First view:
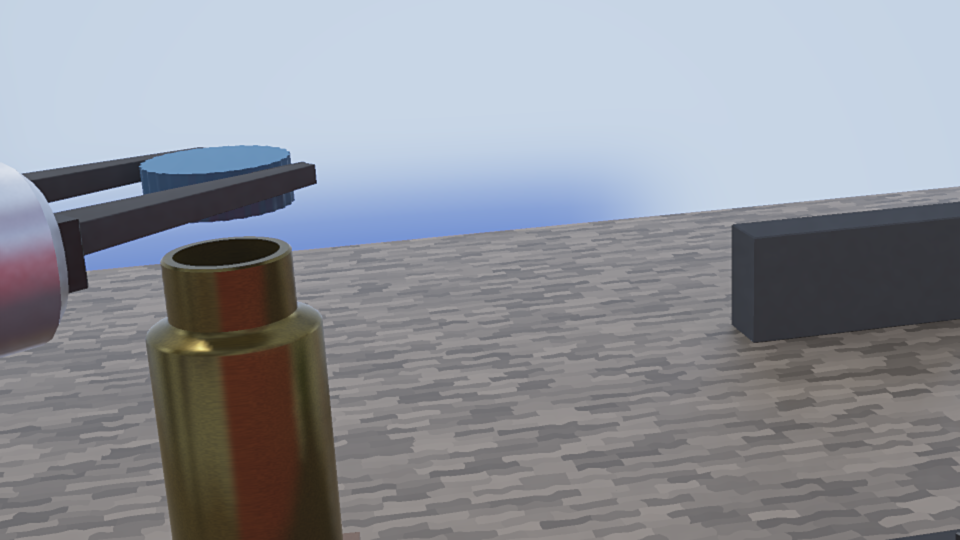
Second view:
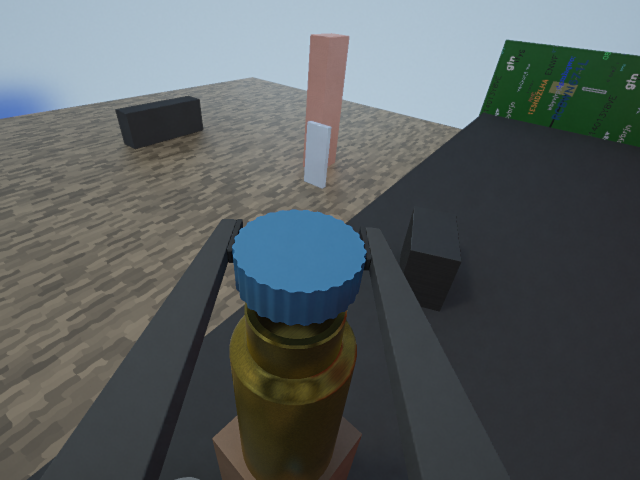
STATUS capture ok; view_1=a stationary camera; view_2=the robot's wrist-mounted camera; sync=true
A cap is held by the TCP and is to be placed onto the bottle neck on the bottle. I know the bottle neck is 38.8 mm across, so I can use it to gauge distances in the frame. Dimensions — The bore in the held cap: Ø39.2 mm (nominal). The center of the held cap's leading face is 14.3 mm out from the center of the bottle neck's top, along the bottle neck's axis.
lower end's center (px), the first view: [221, 205]
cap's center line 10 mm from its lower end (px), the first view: [217, 172]
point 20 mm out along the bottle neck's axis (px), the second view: [298, 263]
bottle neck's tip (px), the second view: [296, 303]
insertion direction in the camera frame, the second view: [-0.07, 0.81, 0.58]
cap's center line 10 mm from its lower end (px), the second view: [299, 253]
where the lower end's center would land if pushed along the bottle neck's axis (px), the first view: [226, 252]
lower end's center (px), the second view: [298, 275]
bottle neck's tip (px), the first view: [226, 251]
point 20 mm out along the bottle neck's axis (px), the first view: [219, 186]
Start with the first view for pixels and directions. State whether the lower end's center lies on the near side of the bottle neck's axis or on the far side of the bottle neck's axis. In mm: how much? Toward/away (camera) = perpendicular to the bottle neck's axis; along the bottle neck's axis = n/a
near side, 0.1 mm
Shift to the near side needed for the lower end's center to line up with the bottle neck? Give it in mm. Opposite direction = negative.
-0.1
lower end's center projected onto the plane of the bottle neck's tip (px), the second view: [296, 303]
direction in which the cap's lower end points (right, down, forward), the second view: [-0.07, 0.81, 0.58]
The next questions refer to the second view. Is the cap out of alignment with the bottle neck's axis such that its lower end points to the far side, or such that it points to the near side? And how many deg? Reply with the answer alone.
0°
